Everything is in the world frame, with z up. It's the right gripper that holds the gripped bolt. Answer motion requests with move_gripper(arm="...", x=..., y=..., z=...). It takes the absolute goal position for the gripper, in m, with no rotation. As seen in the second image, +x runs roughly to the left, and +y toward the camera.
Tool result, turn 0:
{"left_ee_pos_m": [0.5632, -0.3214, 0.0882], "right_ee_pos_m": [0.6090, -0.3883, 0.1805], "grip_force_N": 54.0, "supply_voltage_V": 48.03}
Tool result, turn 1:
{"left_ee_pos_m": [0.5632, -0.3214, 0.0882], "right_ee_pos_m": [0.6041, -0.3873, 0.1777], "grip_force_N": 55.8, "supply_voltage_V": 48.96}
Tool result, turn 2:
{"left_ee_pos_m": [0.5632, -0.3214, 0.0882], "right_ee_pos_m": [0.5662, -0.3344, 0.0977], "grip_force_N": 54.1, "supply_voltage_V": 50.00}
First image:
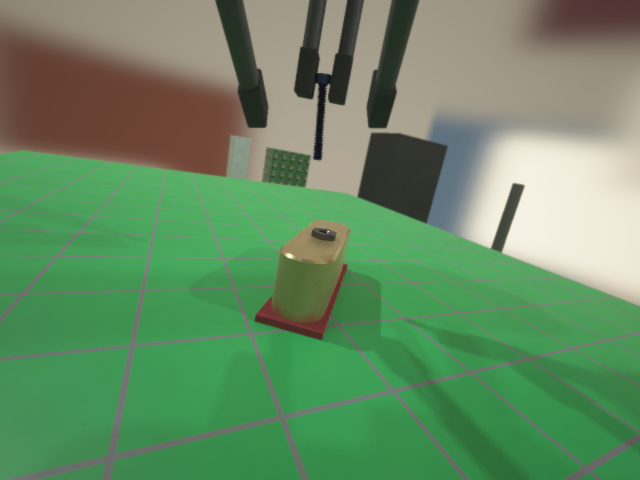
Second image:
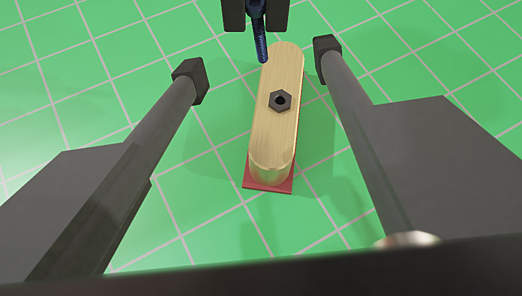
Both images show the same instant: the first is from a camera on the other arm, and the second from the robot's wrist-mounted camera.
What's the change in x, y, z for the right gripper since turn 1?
[-0.0379, 0.0529, -0.0800]

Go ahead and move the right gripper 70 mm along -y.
move_gripper(arm="right", x=0.5662, y=-0.4044, z=0.0977)

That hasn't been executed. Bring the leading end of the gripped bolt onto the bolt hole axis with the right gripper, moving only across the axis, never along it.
move_gripper(arm="right", x=0.5560, y=-0.3360, z=0.0977)
